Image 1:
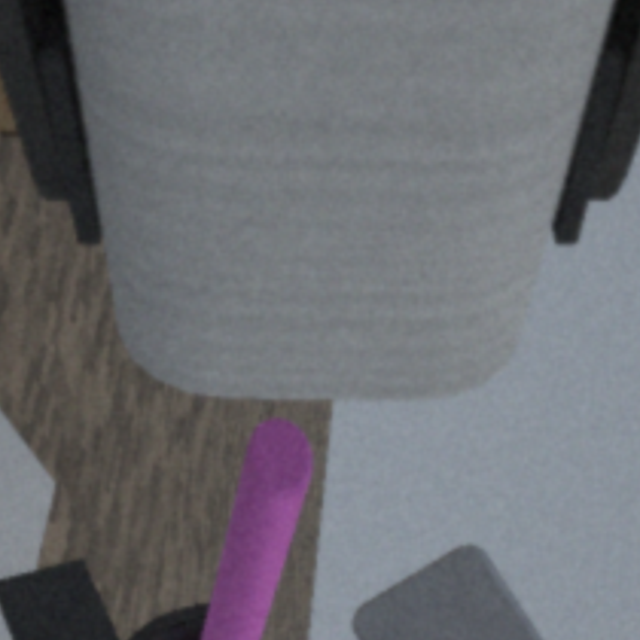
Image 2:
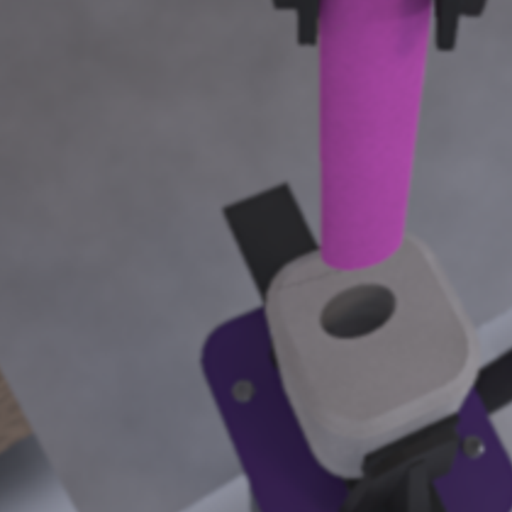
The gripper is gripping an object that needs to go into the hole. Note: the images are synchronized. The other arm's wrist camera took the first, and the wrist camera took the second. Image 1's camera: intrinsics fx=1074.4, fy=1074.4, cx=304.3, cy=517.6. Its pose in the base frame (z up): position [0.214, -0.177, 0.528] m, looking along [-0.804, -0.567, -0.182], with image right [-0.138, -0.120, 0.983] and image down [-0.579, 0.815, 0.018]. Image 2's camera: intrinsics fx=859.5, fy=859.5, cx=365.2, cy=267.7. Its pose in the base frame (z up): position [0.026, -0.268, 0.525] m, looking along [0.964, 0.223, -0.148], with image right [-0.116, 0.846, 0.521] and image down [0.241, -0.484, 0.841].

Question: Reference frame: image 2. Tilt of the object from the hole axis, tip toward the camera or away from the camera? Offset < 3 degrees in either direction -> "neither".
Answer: toward
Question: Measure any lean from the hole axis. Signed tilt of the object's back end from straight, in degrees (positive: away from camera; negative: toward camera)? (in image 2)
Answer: +11°
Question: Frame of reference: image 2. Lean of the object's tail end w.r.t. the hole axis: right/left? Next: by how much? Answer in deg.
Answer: 0 degrees
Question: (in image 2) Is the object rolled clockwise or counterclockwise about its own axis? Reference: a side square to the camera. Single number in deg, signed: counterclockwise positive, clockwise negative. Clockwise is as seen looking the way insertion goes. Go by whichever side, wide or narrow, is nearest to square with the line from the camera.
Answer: +28
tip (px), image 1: (281,453)
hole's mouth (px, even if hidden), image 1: (284,271)
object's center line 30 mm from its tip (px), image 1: (235,620)
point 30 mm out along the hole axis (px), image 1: (280,487)
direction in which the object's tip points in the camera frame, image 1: [0.20, -0.63, -0.75]
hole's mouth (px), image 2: (358,310)
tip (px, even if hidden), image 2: (361,247)
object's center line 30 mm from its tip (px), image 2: (372,73)
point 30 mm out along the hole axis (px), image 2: (362,228)
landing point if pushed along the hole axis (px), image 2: (358,310)
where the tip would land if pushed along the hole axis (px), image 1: (284,271)
